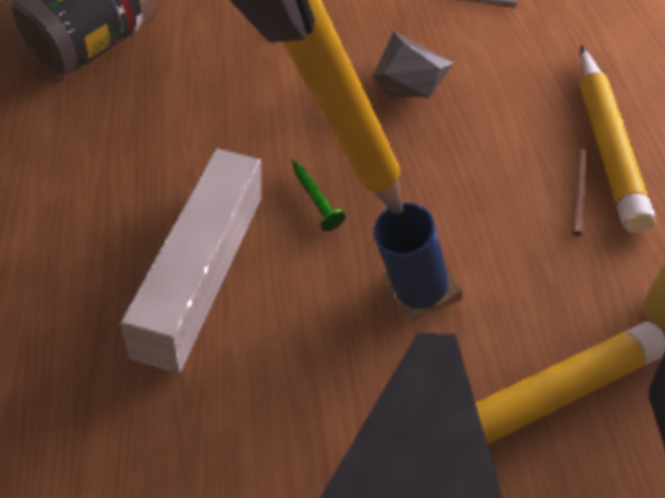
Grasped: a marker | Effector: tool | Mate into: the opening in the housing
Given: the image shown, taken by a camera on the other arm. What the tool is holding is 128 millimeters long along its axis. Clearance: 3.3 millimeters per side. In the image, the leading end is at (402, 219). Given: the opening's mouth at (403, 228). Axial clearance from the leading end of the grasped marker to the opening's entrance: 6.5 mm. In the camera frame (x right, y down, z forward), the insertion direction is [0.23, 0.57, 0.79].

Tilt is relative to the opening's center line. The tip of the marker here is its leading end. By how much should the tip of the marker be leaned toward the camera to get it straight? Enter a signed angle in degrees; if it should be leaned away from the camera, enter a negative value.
-2°
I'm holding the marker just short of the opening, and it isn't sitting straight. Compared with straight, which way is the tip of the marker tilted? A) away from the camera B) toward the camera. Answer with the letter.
B
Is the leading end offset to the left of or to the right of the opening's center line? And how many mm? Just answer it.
Right, 0.7 mm
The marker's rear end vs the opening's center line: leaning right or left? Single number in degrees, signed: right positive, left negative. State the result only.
-6
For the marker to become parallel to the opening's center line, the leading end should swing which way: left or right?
Left
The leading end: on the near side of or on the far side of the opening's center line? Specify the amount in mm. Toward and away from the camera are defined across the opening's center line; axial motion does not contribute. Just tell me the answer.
Near side, 0.2 mm
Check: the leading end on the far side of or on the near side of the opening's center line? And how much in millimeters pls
Near side, 0.2 mm
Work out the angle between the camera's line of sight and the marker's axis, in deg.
34 degrees
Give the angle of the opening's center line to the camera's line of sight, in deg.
31 degrees
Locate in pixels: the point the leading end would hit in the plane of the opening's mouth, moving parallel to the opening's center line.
(405, 228)
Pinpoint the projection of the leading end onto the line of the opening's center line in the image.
(401, 219)
